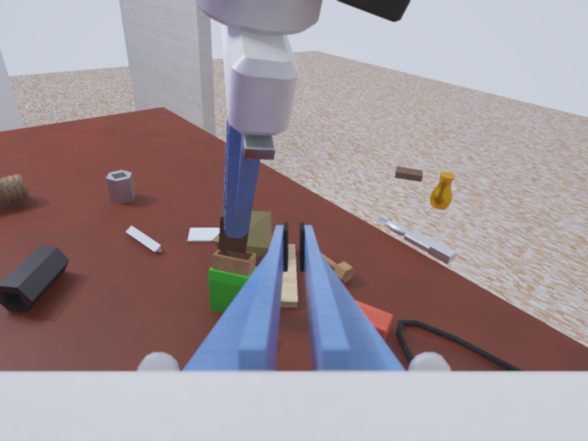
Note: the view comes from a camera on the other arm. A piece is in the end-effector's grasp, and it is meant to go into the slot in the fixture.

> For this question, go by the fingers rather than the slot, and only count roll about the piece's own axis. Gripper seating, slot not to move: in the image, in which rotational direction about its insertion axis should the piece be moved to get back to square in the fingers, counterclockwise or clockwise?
Counterclockwise
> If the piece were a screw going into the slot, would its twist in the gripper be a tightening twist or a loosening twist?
It would be a tightening twist of 12 degrees.
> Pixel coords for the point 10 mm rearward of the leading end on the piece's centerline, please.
[233, 238]
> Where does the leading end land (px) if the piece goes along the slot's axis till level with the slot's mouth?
[232, 251]
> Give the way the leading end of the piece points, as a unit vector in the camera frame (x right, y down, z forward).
[-0.17, 0.68, 0.71]
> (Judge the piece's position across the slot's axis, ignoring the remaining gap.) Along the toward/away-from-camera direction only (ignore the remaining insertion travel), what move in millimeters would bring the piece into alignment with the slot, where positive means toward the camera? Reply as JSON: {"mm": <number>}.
{"mm": 4.0}
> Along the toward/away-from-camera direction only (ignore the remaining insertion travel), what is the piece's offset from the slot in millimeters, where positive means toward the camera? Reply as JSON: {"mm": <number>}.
{"mm": -4.0}
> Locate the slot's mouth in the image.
[234, 253]
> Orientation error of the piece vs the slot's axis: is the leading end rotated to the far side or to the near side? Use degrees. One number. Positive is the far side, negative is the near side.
27
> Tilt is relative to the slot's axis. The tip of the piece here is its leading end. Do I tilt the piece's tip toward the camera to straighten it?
Yes.
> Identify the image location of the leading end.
[232, 247]
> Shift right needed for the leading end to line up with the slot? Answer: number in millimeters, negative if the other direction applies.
1.8
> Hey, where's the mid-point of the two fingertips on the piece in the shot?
[234, 226]
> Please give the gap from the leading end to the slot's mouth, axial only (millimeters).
3.1
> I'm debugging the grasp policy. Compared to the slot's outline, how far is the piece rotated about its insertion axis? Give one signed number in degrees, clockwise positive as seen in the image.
-14°
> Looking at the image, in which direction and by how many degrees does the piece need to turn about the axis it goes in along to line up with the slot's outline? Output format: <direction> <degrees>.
clockwise 14
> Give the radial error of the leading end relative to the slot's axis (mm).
4.4
